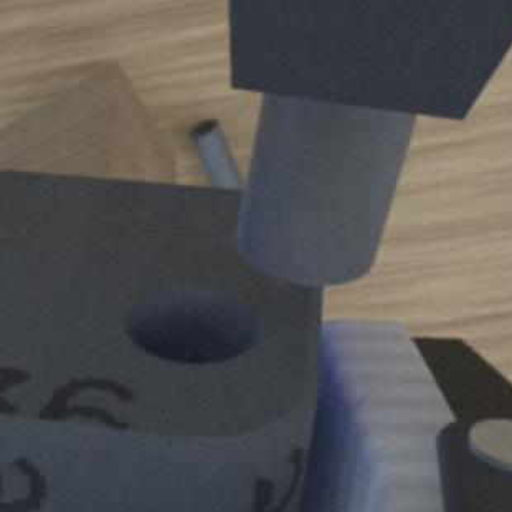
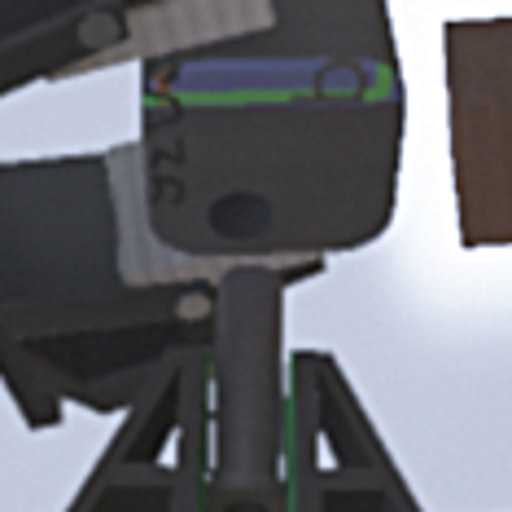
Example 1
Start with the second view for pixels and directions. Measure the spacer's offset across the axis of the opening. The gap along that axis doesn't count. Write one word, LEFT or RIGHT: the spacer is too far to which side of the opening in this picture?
RIGHT
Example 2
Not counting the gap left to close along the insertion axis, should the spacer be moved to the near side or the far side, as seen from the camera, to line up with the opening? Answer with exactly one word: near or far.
near
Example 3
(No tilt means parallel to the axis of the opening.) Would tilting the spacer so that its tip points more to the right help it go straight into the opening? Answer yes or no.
no
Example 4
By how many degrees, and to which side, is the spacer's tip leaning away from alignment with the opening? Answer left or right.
4 degrees, right
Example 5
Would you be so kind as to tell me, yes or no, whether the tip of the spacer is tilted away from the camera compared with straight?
No
